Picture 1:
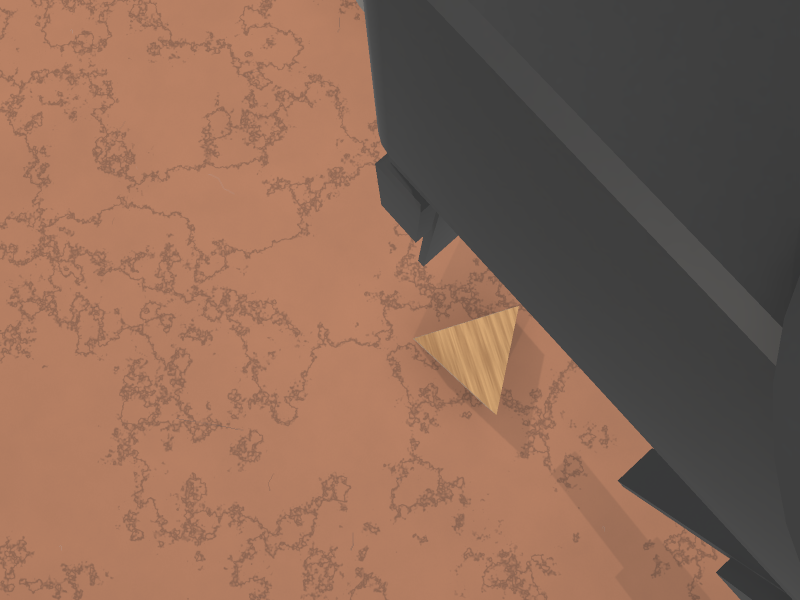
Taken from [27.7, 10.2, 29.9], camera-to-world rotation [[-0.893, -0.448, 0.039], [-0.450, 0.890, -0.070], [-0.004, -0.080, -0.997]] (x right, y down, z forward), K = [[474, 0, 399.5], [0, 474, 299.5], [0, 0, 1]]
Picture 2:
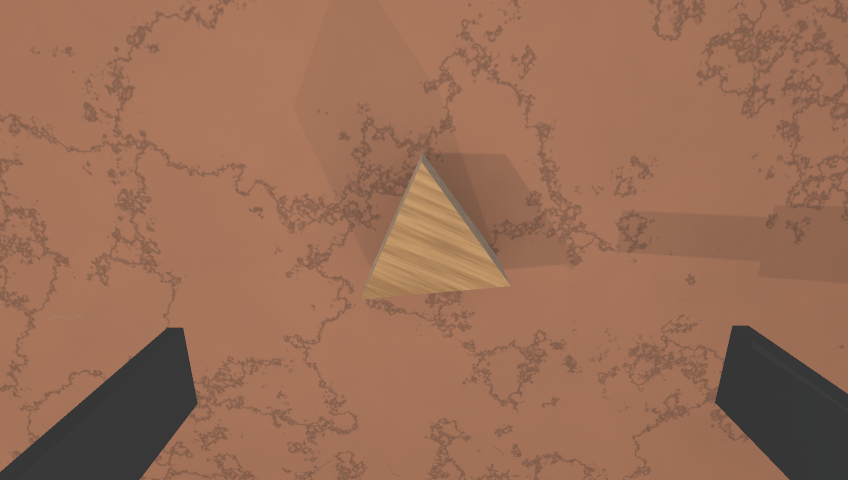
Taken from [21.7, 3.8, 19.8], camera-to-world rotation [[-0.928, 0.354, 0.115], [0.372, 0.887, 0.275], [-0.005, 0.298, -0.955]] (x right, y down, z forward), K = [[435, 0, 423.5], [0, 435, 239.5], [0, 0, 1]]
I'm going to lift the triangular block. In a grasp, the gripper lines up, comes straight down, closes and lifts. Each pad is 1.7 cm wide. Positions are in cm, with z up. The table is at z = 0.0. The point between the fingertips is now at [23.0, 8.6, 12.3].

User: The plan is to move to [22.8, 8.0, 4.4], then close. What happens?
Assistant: The fingers miss it, and close on air.
